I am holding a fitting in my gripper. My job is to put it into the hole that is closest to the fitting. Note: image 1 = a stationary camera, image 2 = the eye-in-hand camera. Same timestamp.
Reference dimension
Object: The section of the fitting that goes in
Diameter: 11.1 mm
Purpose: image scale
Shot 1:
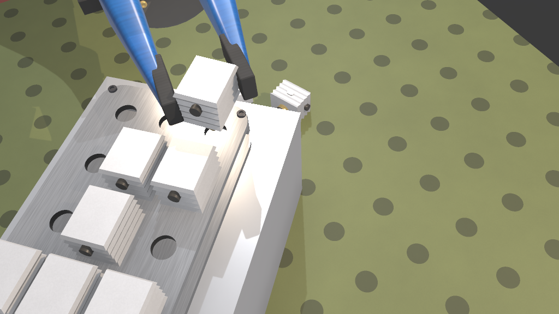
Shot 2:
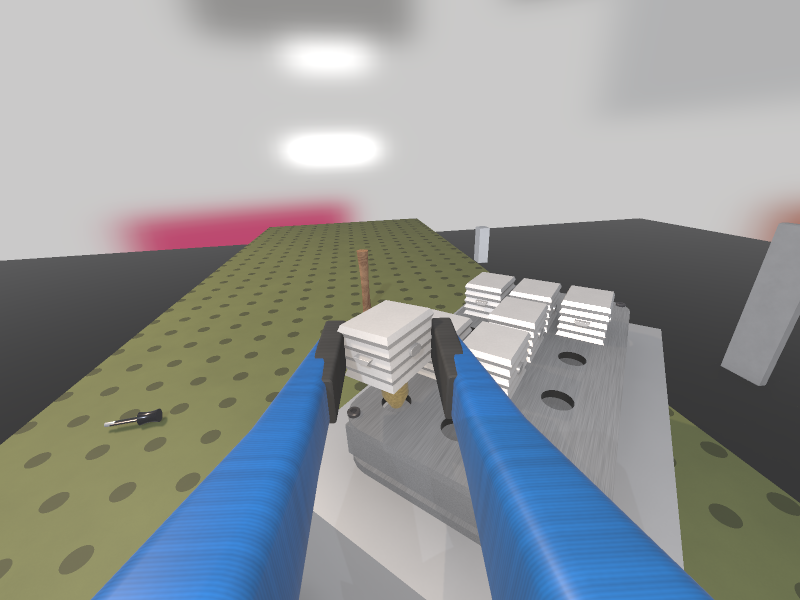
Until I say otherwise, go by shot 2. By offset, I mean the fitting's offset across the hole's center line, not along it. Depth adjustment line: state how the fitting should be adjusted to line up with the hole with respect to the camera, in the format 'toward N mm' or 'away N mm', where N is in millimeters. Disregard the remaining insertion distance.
away 2.6 mm

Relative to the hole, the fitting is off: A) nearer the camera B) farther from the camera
A

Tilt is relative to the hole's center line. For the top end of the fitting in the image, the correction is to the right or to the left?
right

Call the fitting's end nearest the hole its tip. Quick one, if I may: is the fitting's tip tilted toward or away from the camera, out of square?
Toward
